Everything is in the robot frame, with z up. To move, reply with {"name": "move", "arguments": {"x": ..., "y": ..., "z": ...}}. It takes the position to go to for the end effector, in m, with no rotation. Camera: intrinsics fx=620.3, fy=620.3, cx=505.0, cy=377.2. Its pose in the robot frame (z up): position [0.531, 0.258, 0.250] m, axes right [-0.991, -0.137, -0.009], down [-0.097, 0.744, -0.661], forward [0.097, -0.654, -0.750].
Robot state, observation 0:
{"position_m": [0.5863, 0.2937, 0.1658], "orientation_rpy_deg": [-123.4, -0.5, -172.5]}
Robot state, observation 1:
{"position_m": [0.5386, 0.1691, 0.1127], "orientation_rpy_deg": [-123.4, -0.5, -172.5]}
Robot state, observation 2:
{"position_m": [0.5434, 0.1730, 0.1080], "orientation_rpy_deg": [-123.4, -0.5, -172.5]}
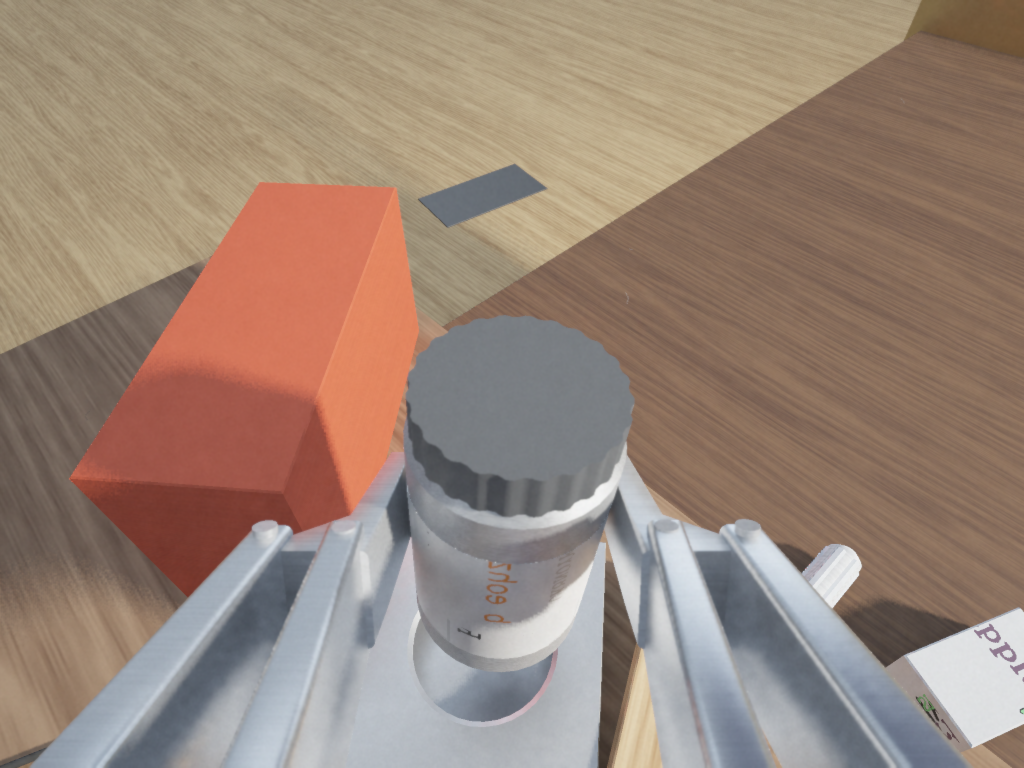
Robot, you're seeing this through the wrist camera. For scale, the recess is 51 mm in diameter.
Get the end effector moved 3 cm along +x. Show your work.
Now at [0.5434, 0.1730, 0.1080]
Move by [0.0300, 0.0000, 0.0000]
x: 0.5434 + 0.0300 = 0.5734
y: 0.1730 + 0.0000 = 0.1730
z: 0.1080 + 0.0000 = 0.1080
=> {"name": "move", "arguments": {"x": 0.5734, "y": 0.1730, "z": 0.1080}}
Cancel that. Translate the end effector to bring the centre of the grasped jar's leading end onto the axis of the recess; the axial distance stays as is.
{"name": "move", "arguments": {"x": 0.5495, "y": 0.1742, "z": 0.1080}}
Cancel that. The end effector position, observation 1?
[0.5386, 0.1691, 0.1127]
